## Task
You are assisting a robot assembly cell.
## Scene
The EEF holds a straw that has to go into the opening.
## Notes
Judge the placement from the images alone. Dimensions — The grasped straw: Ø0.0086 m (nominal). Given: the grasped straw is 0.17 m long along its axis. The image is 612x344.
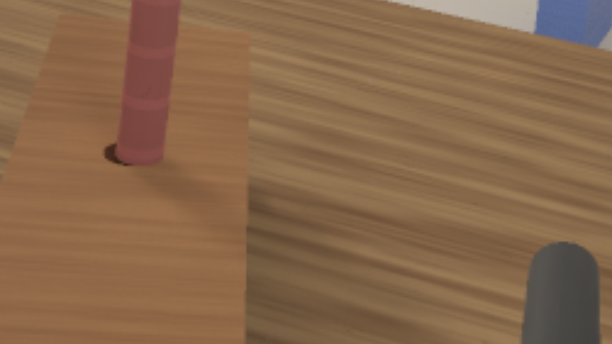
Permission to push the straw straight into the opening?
Not yet. Shift the straw 2 mm left and 1 mm farther from the camera. Then guide it straight in.
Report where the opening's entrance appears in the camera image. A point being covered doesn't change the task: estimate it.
(128, 153)
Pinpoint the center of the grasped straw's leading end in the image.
(139, 154)
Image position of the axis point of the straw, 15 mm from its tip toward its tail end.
(147, 82)
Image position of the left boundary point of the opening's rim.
(103, 151)
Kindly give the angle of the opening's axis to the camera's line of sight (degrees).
61.4
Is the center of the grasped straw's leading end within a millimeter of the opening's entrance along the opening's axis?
Yes
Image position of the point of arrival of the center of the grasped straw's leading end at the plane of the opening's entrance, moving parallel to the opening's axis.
(139, 157)
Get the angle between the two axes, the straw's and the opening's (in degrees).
0.0
